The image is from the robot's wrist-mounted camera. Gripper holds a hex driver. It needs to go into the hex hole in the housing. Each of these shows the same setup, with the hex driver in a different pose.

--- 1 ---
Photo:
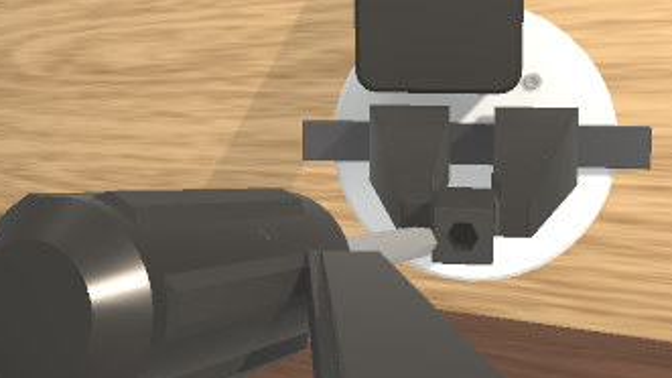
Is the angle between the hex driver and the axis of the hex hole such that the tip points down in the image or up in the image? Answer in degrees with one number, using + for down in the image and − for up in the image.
7
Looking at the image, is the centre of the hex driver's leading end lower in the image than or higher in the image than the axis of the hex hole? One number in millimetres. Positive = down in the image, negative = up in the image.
0
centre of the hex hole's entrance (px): (462, 236)
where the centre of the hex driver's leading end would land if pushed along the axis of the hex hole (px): (424, 234)
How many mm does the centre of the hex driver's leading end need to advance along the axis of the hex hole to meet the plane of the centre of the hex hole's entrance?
Can't tell exactly from nearly end-on: roughly 0 to 17 mm. A look from the side would help.

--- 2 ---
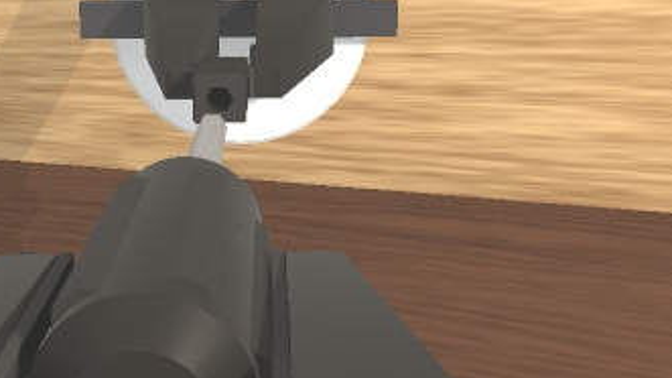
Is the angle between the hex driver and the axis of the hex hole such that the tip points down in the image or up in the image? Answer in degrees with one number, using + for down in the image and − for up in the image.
0
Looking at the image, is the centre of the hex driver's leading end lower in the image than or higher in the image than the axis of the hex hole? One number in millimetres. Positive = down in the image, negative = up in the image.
0
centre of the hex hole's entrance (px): (219, 99)
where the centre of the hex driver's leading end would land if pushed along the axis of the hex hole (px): (219, 99)
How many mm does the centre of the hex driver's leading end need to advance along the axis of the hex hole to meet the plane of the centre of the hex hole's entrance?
Can't tell exactly from nearly end-on: roughly 17 to 38 mm. A look from the side would help.

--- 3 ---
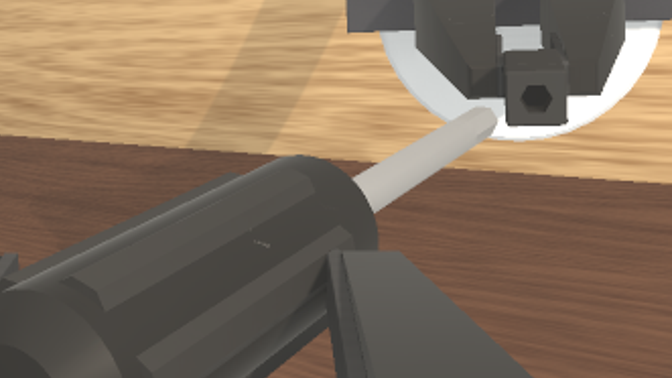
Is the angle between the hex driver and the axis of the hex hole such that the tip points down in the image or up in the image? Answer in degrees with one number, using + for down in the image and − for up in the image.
-2
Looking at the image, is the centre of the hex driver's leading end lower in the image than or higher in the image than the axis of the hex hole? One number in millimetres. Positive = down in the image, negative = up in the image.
1
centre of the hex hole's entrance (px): (536, 98)
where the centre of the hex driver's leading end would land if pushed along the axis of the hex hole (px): (484, 104)
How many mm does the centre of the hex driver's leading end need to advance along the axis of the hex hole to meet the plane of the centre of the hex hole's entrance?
Can't tell exactly from nearly end-on: roughly 5 to 24 mm. A look from the side would help.
